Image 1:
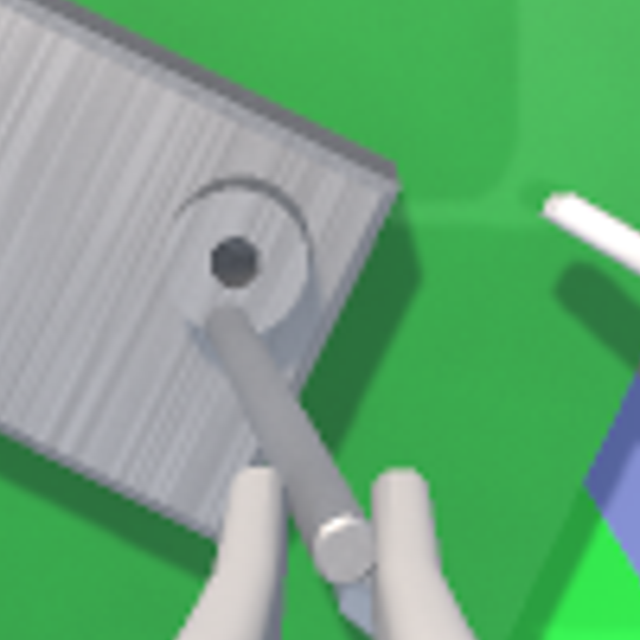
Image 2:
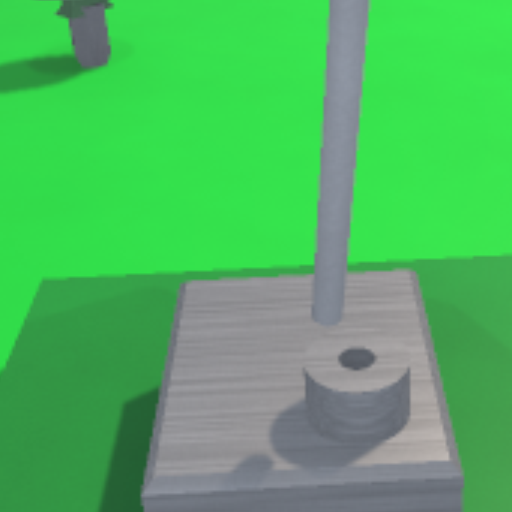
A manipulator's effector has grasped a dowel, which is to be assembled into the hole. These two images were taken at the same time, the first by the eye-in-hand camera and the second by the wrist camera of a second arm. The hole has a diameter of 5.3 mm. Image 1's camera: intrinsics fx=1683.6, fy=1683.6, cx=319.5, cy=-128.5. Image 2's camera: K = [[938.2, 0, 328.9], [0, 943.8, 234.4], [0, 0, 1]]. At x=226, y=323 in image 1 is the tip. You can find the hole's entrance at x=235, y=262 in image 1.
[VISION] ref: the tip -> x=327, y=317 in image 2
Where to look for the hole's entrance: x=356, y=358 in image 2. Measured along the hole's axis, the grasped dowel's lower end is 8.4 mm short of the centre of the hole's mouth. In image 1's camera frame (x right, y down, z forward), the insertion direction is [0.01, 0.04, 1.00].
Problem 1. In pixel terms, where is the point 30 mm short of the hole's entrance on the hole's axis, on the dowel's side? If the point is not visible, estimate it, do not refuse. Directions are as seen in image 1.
x=214, y=330

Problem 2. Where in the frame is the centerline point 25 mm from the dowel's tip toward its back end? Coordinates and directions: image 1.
x=261, y=390

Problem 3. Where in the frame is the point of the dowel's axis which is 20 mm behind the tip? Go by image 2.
x=335, y=198

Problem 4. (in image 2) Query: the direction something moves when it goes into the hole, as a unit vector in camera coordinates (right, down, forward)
[0.04, 0.87, 0.49]

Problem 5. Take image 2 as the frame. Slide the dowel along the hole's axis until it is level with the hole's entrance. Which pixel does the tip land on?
x=329, y=367

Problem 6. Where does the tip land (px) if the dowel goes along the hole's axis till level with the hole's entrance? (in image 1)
x=232, y=304

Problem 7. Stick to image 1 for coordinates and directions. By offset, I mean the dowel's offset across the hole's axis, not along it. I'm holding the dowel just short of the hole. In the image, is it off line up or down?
down

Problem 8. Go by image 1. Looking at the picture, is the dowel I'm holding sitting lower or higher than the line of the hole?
lower

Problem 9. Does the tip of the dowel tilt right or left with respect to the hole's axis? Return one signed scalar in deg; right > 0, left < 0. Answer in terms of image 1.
-10
